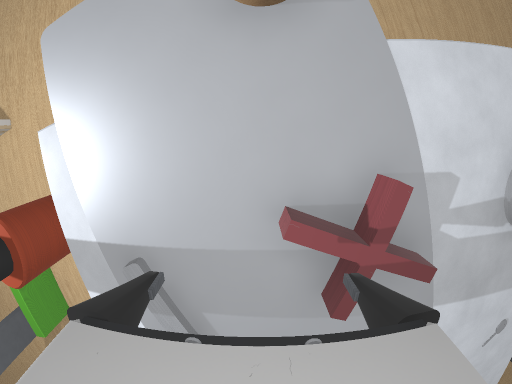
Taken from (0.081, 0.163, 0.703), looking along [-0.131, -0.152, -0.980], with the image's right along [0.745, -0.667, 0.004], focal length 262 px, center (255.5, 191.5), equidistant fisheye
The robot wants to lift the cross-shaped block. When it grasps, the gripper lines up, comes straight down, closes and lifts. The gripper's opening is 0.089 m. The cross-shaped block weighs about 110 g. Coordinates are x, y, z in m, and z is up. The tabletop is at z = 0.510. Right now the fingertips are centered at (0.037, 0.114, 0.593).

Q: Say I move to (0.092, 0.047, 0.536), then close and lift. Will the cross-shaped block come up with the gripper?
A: Yes

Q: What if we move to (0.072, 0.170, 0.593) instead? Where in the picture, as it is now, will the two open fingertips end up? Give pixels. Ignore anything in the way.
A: (130, 145) and (332, 144)

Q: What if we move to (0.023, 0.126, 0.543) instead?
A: (162, 239) and (293, 242)

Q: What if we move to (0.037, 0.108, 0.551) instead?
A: (191, 251) and (329, 252)

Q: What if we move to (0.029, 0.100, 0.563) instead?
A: (188, 274) and (331, 275)

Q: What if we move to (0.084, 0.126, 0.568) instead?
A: (221, 187) and (380, 189)

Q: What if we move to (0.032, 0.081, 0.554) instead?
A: (215, 286) and (346, 284)

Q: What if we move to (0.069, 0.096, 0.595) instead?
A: (235, 267) and (408, 260)
